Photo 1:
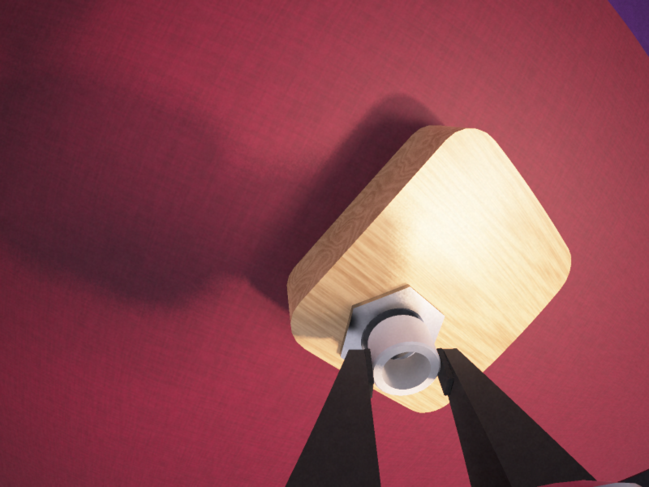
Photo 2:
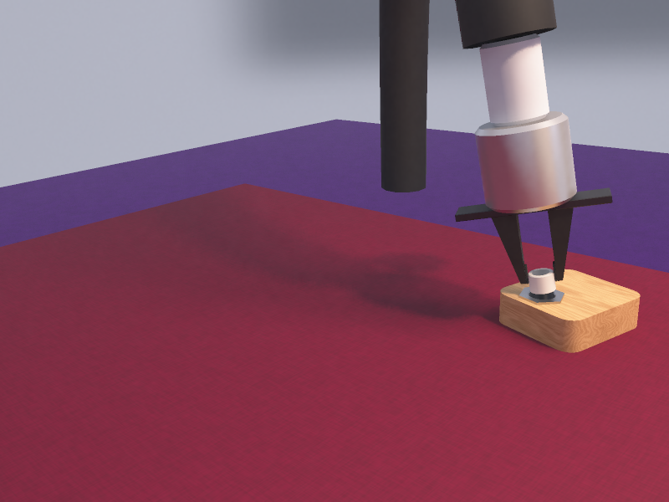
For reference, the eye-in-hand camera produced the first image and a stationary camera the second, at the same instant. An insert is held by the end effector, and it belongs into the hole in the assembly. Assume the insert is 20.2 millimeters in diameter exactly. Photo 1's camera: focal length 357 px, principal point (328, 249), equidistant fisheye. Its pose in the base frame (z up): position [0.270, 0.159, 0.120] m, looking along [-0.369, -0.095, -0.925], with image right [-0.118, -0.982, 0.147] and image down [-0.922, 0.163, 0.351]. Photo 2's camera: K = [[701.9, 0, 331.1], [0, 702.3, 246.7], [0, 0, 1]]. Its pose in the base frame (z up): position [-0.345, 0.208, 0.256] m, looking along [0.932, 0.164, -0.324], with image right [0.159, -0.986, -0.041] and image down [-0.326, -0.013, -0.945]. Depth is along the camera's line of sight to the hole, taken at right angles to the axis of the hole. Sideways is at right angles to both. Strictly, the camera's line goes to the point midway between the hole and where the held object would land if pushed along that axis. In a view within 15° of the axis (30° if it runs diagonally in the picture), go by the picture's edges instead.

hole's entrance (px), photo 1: (393, 337)
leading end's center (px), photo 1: (399, 342)
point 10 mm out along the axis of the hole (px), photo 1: (403, 355)
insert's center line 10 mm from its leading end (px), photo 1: (404, 361)
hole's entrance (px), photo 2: (541, 294)
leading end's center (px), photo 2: (542, 289)
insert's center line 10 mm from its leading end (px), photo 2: (541, 277)
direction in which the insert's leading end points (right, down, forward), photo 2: [0.21, 0.94, 0.26]
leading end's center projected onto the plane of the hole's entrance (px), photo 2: (542, 293)
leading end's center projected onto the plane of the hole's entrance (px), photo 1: (395, 335)
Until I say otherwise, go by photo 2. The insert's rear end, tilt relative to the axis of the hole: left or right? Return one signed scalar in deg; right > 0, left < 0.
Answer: -10
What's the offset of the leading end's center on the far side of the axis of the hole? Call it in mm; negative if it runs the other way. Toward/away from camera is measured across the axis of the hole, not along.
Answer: 1
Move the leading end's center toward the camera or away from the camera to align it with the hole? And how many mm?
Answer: 1 mm toward
